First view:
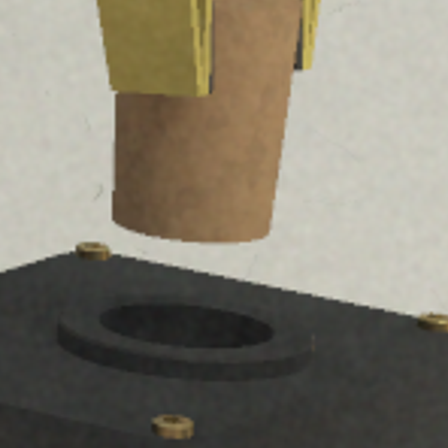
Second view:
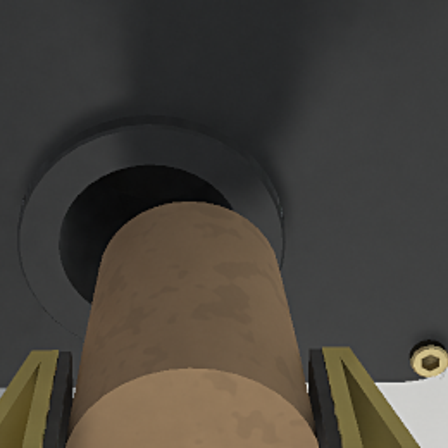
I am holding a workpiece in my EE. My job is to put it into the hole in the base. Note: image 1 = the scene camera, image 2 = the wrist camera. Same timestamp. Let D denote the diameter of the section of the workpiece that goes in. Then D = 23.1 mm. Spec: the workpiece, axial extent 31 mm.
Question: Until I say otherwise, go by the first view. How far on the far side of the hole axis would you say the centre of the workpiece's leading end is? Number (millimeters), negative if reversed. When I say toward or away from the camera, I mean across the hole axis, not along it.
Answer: +5.7
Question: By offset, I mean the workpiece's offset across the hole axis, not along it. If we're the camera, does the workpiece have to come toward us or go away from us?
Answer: toward us
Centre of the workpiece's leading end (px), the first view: x=191, y=225
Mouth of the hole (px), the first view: x=186, y=325
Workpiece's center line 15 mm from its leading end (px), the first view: x=200, y=114
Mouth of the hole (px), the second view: x=151, y=246
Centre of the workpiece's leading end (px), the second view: x=189, y=280
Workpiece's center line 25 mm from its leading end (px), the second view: x=191, y=430
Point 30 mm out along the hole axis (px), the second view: x=145, y=407
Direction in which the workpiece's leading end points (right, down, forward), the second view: [0.01, -0.33, 0.95]
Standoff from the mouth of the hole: 12.2 mm
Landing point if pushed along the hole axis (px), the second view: x=188, y=224
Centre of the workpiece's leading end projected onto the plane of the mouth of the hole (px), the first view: x=182, y=315
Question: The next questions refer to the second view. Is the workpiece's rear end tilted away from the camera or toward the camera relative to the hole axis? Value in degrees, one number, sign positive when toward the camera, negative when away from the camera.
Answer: 0
